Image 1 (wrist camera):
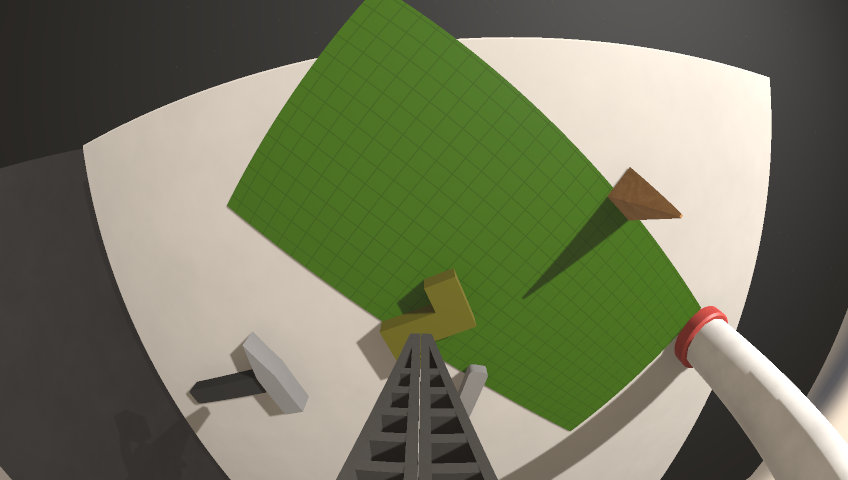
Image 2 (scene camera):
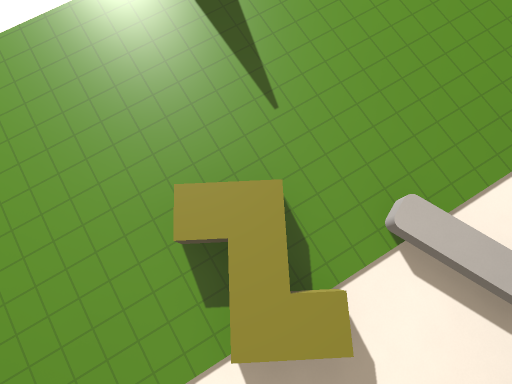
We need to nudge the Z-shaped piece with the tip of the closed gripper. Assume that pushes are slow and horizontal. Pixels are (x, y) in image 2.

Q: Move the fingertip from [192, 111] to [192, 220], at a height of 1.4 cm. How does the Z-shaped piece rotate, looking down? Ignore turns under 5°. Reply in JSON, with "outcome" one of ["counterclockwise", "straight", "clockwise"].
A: {"outcome": "counterclockwise"}
